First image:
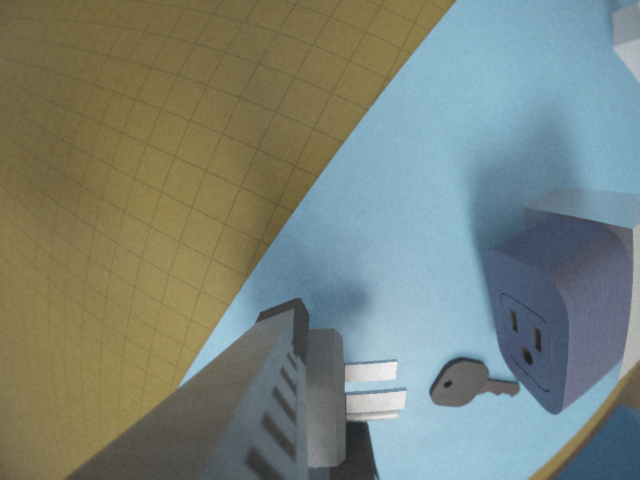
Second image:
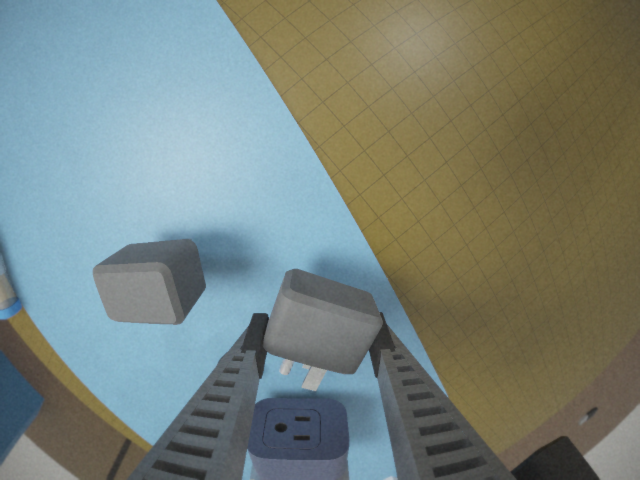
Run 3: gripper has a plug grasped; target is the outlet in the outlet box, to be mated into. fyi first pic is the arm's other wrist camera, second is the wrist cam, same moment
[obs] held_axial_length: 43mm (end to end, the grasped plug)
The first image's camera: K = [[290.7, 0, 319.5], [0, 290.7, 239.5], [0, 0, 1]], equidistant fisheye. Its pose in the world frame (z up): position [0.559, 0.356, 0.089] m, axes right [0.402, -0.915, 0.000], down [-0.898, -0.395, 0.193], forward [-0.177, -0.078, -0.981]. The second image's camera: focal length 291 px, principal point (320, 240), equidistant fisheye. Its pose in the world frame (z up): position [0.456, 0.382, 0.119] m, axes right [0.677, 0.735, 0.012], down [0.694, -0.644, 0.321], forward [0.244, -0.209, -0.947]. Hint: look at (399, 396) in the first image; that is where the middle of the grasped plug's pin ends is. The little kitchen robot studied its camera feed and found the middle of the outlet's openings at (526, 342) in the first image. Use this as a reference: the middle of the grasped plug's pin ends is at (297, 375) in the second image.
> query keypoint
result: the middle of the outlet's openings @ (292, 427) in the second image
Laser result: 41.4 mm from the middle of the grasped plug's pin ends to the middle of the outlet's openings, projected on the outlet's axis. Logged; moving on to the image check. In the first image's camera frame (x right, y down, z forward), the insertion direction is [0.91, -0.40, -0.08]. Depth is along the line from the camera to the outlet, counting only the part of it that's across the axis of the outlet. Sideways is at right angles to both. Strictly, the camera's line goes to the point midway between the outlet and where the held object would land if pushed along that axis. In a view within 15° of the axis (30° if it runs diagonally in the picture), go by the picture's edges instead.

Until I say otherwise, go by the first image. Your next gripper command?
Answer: Swing the plug's tail end 16 degrees down in the image and 14 degrees farther from the camera, pivoting on its tip. Move the plug 3.1 mm down in the image and 3.5 mm farther from the camera. Then guide it straight in.
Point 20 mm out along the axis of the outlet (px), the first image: (471, 374)
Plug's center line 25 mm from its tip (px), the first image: (309, 400)
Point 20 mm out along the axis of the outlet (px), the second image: (289, 405)
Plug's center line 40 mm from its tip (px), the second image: (331, 299)
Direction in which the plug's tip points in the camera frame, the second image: [-0.35, 0.90, 0.26]
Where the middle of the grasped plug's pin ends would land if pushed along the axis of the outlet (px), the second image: (301, 428)
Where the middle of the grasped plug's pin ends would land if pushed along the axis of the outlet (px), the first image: (525, 331)
